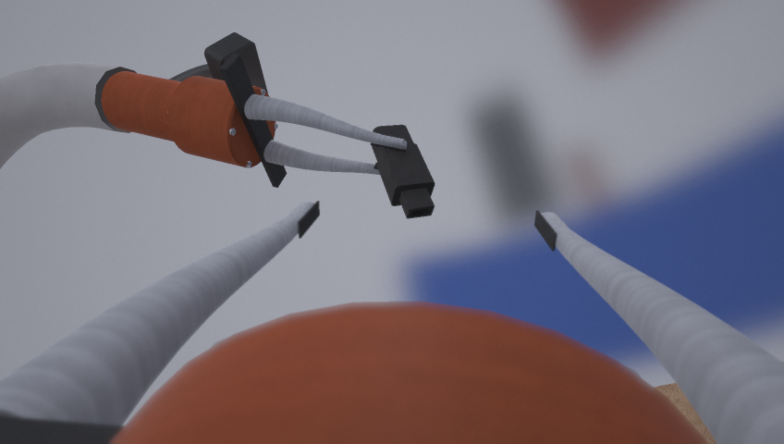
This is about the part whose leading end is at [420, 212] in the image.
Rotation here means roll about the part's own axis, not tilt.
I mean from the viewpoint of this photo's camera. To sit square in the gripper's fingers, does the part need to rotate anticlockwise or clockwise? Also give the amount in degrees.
anticlockwise, 13°
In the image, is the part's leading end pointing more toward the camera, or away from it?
toward
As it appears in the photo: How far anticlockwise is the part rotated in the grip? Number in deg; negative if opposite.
-13
